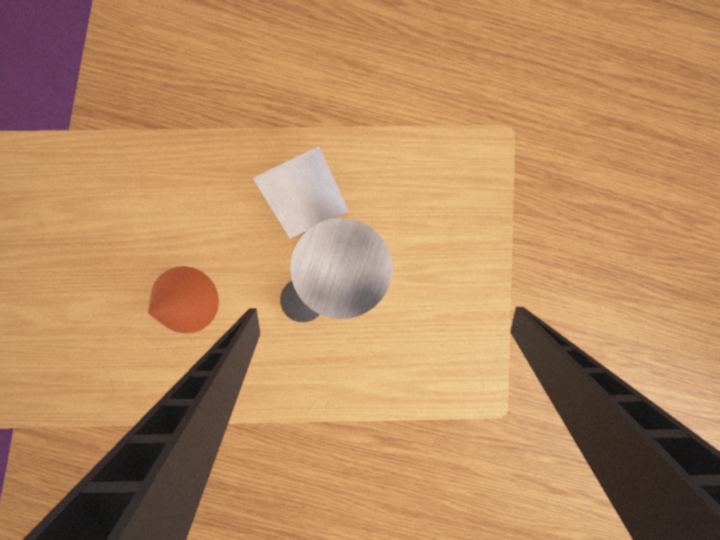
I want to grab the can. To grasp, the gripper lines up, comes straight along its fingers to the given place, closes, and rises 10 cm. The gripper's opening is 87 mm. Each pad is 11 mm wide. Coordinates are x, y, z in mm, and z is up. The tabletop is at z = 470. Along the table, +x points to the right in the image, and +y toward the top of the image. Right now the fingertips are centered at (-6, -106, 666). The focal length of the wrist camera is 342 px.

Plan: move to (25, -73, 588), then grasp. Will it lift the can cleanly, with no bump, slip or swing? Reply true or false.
false

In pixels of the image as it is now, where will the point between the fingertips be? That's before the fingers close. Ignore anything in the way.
(428, 228)

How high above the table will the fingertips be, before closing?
118 mm

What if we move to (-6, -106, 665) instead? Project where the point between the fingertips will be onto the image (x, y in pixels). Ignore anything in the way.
(383, 319)

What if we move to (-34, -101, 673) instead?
(300, 308)

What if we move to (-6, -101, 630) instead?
(379, 288)

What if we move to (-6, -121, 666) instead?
(385, 362)
